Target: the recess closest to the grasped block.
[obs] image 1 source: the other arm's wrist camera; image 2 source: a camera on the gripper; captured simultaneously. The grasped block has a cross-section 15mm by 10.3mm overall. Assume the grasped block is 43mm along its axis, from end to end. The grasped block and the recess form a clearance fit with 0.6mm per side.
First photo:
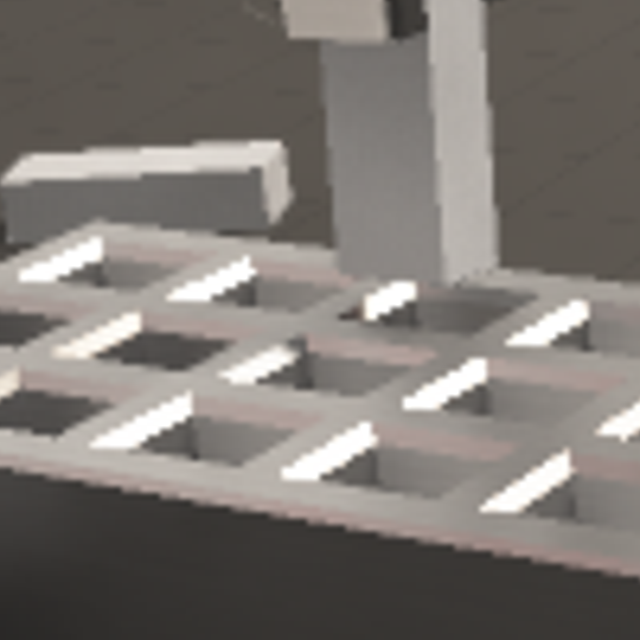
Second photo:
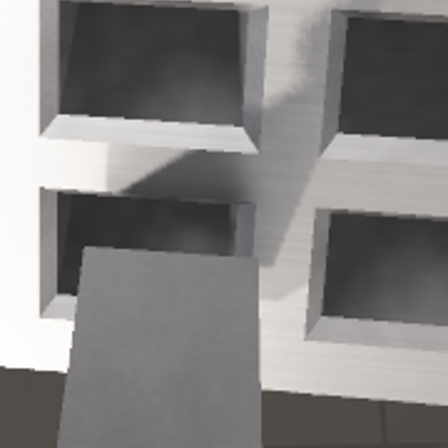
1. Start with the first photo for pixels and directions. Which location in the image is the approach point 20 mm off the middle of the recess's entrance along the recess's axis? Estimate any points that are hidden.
(417, 139)
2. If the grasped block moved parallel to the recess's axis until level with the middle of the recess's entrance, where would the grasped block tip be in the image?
(422, 303)
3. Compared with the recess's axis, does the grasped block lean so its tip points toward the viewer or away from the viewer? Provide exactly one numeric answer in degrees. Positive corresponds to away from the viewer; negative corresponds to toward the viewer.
-3.4
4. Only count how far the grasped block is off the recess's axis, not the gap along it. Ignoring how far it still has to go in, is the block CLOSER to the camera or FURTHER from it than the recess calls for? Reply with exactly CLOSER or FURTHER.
FURTHER
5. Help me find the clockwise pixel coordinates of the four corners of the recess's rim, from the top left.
(352, 315), (412, 283), (526, 297), (467, 330)
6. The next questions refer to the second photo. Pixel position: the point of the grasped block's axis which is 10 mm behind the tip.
(164, 386)
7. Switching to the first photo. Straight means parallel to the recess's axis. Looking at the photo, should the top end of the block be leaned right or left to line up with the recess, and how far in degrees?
Left, 3.3°
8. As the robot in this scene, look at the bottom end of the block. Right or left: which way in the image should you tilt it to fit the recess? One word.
right
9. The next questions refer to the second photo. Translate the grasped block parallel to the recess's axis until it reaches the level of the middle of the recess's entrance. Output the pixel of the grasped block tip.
(171, 264)
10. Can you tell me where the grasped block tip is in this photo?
(170, 294)
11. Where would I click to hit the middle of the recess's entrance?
(144, 262)
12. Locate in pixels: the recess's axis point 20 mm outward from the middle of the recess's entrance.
(131, 433)
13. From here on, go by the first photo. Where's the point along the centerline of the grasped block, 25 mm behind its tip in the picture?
(403, 57)
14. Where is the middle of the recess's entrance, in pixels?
(439, 306)
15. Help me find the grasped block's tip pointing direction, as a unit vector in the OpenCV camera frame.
[0.02, 0.96, 0.29]
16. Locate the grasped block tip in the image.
(418, 271)
